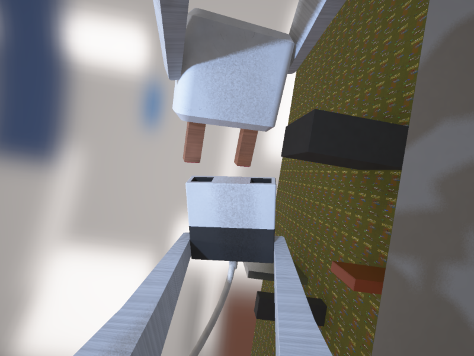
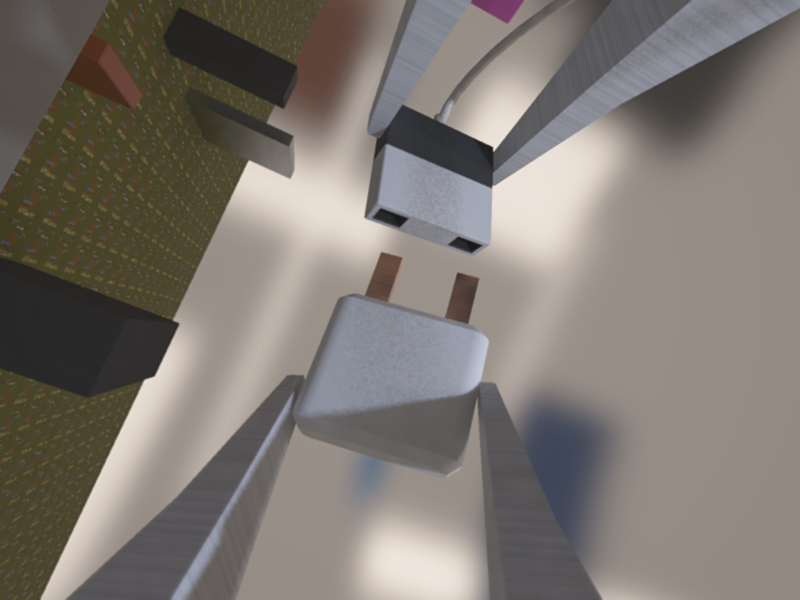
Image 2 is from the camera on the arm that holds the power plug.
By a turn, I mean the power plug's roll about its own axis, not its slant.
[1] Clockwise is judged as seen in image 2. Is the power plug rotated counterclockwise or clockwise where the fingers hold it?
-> Clockwise
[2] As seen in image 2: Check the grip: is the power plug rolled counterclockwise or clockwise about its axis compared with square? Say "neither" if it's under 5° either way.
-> Clockwise
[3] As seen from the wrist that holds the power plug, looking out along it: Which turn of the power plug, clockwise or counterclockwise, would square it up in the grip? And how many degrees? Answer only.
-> 7° counterclockwise
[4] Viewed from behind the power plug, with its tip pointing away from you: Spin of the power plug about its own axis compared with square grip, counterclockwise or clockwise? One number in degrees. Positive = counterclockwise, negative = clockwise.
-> -7
